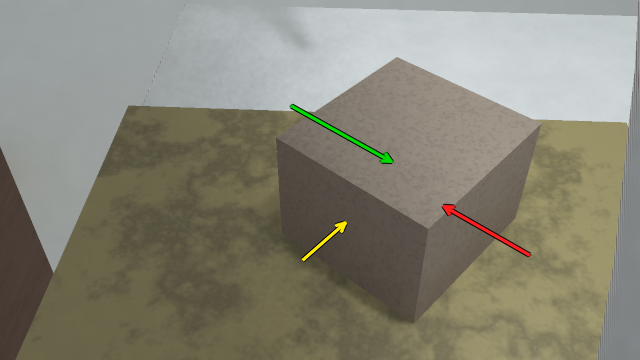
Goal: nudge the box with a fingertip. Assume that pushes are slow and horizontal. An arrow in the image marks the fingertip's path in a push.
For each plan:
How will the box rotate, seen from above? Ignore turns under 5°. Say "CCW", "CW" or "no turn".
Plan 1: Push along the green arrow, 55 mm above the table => no turn
